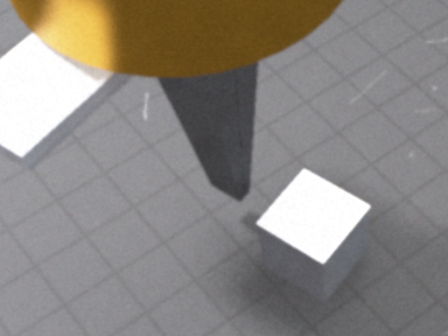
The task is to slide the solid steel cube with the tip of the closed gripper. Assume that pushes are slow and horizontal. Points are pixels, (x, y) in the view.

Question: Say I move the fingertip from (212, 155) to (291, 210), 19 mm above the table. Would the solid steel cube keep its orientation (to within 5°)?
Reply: Yes.
